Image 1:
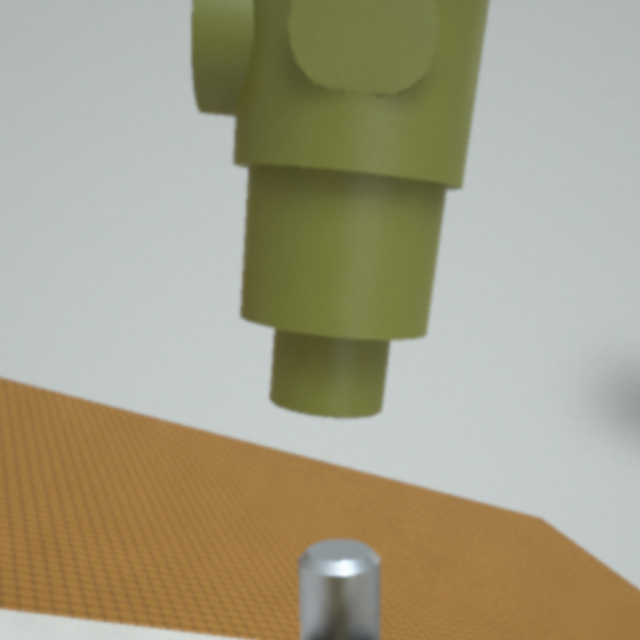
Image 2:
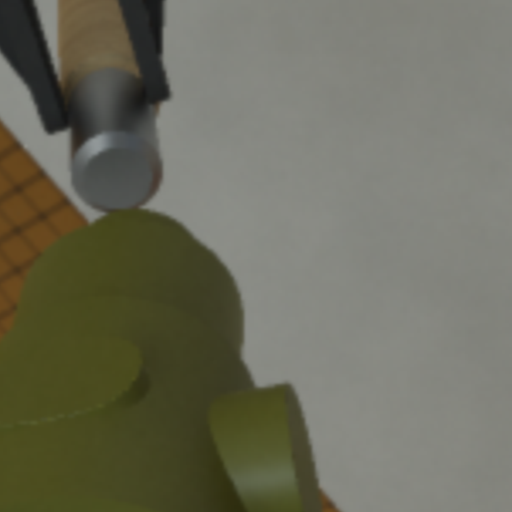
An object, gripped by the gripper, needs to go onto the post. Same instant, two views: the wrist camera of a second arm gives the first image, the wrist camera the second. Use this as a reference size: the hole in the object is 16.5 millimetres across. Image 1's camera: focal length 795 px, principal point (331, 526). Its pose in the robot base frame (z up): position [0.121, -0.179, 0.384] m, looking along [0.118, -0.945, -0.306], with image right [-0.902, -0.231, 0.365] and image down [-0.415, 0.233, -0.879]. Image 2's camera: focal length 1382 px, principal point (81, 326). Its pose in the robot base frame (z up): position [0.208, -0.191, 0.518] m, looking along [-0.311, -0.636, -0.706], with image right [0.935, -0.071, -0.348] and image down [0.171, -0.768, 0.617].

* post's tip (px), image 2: (117, 178)
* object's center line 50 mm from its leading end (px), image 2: (109, 472)
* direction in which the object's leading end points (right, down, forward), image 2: [0.10, -0.56, 0.82]

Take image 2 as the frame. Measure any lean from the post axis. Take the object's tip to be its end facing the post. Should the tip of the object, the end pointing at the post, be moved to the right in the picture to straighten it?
No

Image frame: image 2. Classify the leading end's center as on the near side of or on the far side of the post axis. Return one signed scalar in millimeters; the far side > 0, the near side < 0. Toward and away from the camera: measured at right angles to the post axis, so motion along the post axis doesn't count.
1
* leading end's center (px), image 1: (325, 404)
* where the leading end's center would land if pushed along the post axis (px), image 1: (329, 548)
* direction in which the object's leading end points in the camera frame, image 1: [-0.10, 0.93, 0.36]
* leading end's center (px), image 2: (137, 265)
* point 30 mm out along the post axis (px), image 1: (335, 395)
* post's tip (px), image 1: (338, 549)
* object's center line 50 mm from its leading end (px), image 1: (355, 97)
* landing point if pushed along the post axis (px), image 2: (128, 181)
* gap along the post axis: 28 mm
